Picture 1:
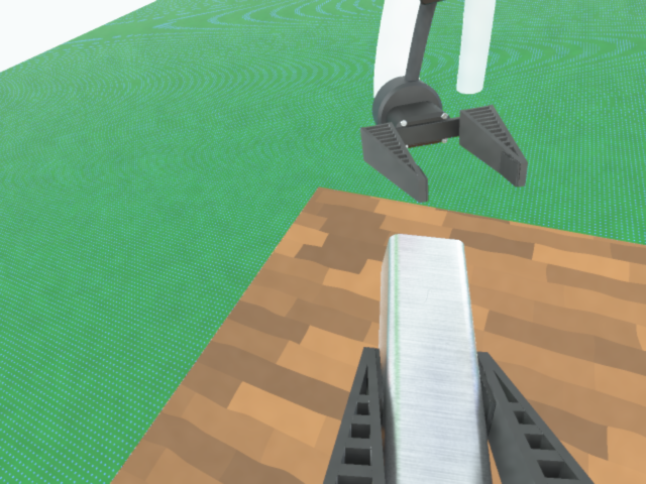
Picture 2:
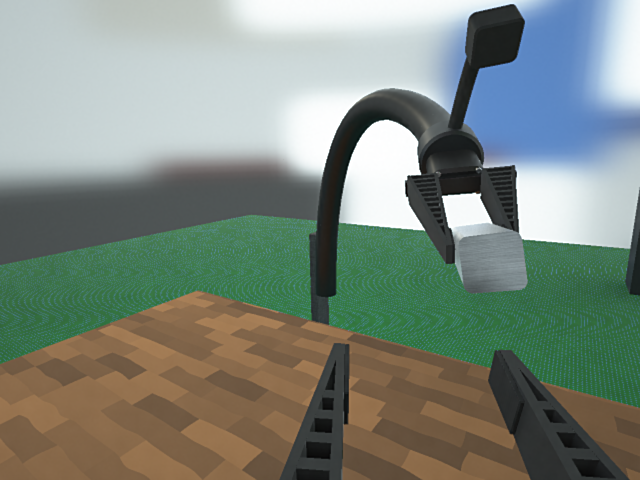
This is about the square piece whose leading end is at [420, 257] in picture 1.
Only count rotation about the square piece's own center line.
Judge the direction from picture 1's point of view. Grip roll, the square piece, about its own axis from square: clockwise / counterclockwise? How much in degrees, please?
Clockwise, 4°

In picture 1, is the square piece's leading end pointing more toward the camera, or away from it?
Away
